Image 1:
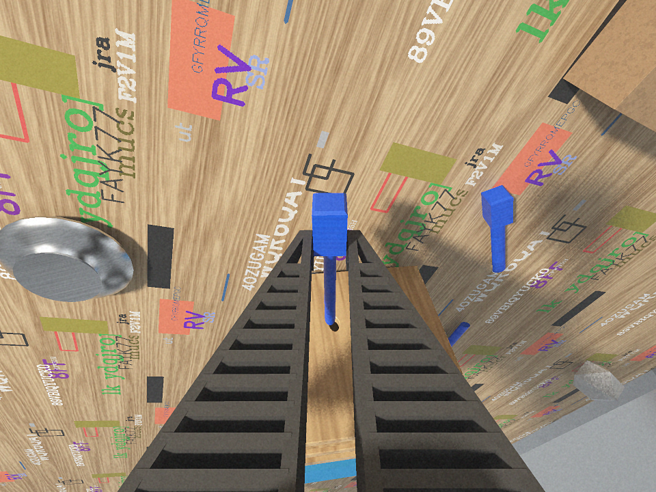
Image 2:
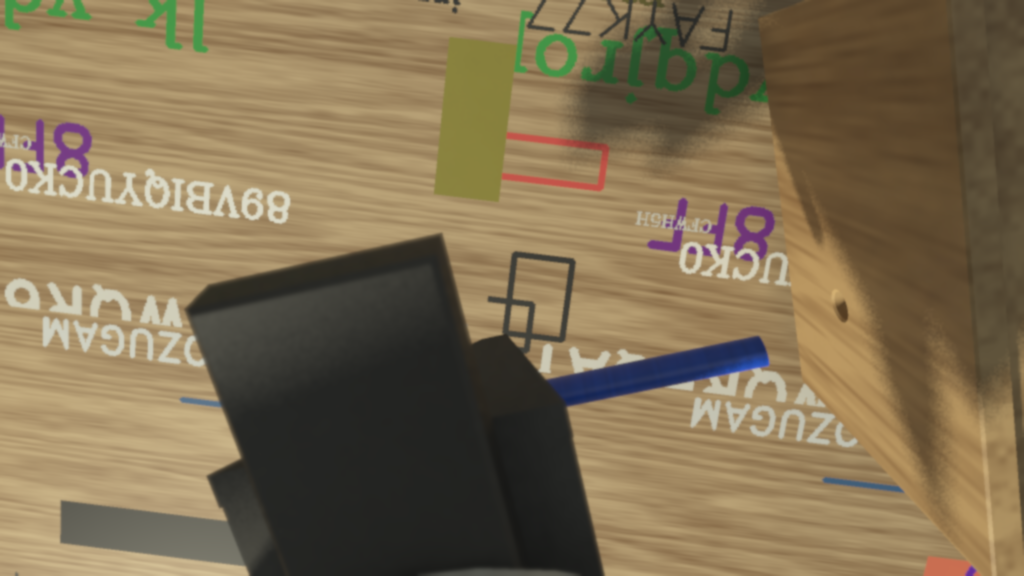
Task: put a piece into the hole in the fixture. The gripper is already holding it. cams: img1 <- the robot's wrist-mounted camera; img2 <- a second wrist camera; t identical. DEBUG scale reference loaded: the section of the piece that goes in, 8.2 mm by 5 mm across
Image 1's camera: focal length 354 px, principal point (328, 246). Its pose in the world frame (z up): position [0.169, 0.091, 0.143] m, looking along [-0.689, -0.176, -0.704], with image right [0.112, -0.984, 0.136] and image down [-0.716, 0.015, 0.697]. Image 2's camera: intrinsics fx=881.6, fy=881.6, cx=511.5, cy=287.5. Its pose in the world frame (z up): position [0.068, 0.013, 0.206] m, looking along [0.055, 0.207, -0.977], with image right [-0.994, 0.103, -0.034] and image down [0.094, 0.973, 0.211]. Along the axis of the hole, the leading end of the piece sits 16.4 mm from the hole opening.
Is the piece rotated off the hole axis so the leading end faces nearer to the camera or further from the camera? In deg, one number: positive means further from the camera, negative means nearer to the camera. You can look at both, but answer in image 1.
1
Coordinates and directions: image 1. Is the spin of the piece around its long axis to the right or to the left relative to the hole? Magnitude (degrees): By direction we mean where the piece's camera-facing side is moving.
left, 8 deg
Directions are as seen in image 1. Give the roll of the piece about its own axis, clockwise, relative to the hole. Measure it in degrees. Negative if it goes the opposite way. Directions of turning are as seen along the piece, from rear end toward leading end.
8
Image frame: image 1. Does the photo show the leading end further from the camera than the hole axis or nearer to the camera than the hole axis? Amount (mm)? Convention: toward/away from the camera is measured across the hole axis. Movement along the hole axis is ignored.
nearer, 8 mm
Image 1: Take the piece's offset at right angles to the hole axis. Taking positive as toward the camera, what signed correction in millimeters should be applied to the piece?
-8 mm
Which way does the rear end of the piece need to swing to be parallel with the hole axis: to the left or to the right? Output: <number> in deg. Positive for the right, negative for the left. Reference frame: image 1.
2
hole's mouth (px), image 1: (334, 323)
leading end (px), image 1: (330, 317)
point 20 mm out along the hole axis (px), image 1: (336, 300)
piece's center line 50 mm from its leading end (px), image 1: (329, 240)
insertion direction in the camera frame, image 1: [-0.03, 0.71, 0.70]
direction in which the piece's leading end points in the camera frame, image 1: [0.01, 0.71, 0.71]
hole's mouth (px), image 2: (839, 306)
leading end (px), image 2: (762, 350)
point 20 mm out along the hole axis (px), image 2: (732, 324)
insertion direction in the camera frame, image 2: [0.98, -0.17, -0.07]
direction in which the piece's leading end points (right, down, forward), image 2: [0.97, -0.21, -0.08]
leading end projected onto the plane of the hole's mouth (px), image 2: (854, 335)
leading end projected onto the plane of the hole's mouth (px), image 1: (328, 336)
